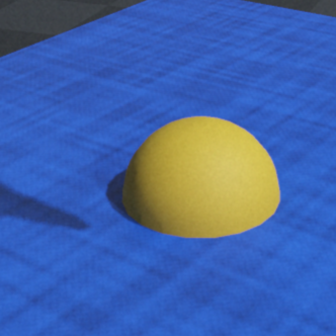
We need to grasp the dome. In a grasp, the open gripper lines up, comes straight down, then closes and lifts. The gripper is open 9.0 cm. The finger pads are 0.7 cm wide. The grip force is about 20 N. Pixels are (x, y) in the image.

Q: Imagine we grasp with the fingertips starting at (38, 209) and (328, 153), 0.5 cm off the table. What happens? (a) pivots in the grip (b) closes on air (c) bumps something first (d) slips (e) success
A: e
